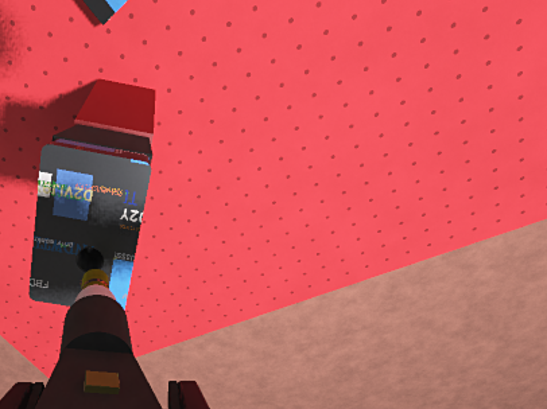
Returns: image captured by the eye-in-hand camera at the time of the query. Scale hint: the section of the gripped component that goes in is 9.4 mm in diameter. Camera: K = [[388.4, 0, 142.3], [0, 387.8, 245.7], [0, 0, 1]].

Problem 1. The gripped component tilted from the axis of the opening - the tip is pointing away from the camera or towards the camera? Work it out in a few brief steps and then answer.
If it were straight, the gripped component would be seen about 27° from end-on
It's seen about 23° from end-on
Its back end leans 27 - 23 = 4° towards the camera, so its tip points away from the camera
Answer: away
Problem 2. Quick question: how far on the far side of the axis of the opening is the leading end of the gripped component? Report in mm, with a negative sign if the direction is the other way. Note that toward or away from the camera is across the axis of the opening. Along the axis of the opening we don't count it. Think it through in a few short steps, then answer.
Tip at (95, 280), opening at (90, 260)
Gap along the axis ≈ 10.8 mm
Pushed straight in, it lands at (98, 268)
Its miss has a component of 5.3 px away from the camera
Scale that way ≈ 2.39 px/mm
Offset = 5.3 / 2.39 = 2.2 mm
Answer: 2.2
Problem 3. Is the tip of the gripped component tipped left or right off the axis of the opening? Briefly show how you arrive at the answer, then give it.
Tip at (95, 280)
50 mm back along its center line: (96, 363)
If it were straight, that would be at (72, 374)
The difference has a component of 20.2 px right
At about 4.26 px/mm, that's 20.2 / 4.26 = 4.7 mm
Its back end leans asin(4.7 / 50) = 5° that way, so its tip points left
Answer: left
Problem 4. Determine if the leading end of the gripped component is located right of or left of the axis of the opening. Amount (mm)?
3.8 mm right
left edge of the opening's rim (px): (77, 256)
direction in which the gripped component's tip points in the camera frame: [-0.12, -0.31, 0.94]
